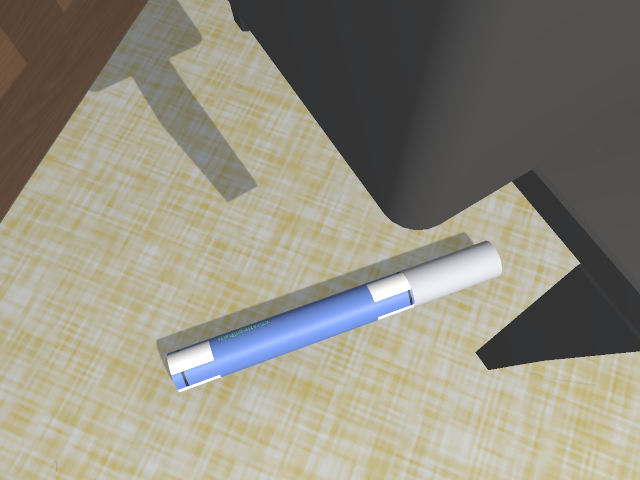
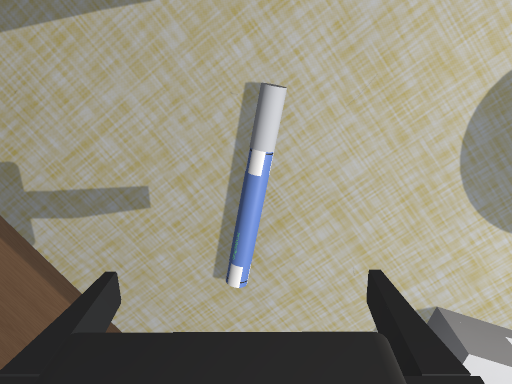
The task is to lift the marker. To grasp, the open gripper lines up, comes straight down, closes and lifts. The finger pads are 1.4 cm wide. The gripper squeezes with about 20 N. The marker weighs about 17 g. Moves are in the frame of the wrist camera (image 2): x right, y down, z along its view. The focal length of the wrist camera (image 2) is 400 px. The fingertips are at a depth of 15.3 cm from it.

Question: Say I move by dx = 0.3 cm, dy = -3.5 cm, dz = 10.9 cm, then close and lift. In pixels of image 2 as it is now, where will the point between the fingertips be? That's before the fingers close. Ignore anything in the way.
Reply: [252, 193]

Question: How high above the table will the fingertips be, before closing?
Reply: 1.3 cm

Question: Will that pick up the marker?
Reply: No

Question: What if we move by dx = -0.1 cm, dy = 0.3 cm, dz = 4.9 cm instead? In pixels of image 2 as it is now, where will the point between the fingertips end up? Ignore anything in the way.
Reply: [242, 267]

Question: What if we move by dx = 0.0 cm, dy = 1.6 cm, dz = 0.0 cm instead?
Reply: [242, 327]

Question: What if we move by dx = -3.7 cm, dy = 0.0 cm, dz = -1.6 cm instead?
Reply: [132, 296]

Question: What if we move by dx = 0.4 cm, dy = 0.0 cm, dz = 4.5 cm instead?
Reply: [252, 264]

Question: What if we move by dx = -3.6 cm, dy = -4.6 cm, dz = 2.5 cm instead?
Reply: [162, 169]

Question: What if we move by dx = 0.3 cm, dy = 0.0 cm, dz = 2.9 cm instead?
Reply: [251, 270]

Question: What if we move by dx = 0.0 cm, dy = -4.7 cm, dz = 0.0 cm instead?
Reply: [242, 163]

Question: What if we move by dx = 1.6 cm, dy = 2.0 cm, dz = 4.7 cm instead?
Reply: [278, 302]
